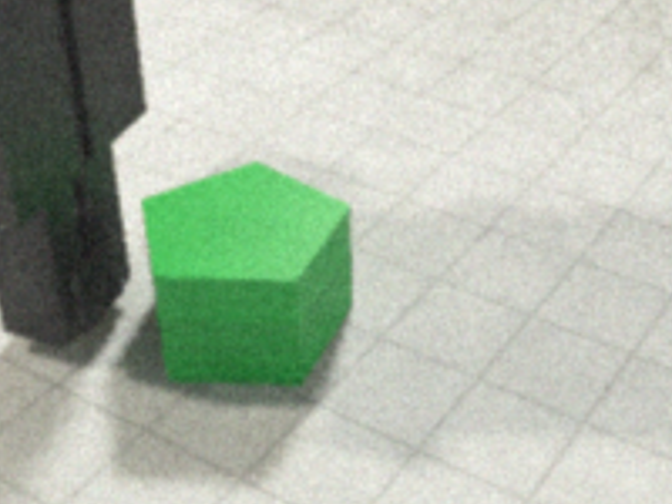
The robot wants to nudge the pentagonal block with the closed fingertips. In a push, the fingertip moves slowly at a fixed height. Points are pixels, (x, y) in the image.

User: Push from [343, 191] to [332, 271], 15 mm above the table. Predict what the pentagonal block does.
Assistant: It slides, and turns clockwise by about 35° (seen from above).
